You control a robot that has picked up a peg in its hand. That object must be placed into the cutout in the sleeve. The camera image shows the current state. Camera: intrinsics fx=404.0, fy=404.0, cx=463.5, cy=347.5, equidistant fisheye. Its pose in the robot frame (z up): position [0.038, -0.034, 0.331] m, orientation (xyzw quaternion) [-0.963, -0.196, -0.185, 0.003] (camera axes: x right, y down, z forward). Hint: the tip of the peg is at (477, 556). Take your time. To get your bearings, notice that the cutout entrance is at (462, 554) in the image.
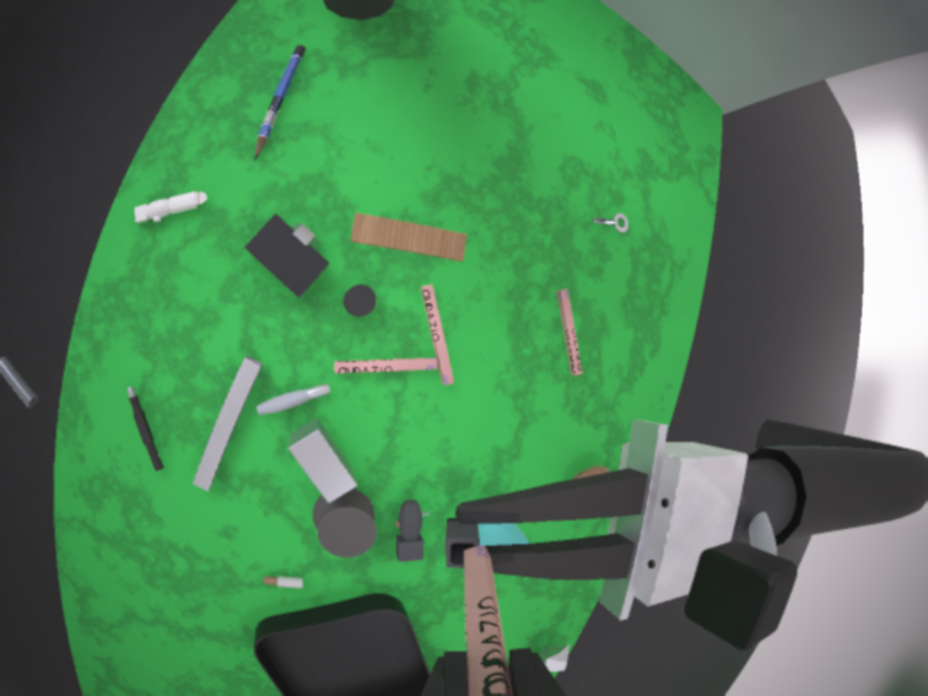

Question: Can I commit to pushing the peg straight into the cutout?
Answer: Not yet. Turn the peg 20° clockwise, as seen from its tail end. Move the peg 5.8 mm left and 0.6 mm towards the camera. Then slide it straight in.

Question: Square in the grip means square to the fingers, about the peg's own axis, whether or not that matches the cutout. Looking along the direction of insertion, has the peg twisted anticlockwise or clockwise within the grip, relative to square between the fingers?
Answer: anticlockwise

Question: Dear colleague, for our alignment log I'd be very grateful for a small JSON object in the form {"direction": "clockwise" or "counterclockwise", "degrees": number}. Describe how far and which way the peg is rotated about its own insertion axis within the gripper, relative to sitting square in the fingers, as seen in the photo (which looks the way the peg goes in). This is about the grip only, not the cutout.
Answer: {"direction": "counterclockwise", "degrees": 20}

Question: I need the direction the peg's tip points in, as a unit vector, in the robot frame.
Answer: [0.36, 0.05, -0.93]

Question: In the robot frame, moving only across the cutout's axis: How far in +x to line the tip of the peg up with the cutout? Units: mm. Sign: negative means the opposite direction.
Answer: -5.1

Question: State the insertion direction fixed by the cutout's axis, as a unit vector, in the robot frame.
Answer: [0.36, 0.05, -0.93]

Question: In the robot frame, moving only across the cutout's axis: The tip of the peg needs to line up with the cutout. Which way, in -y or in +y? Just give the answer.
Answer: -y

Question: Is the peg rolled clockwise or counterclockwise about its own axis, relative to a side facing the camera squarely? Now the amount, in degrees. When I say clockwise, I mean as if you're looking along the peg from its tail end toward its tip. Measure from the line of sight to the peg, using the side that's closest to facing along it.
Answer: Counterclockwise, 16°
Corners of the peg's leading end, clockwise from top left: (464, 551), (483, 544), (490, 560), (471, 567)
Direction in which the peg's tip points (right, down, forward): [-0.01, 0.03, 1.00]
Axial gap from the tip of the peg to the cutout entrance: 1.4 mm
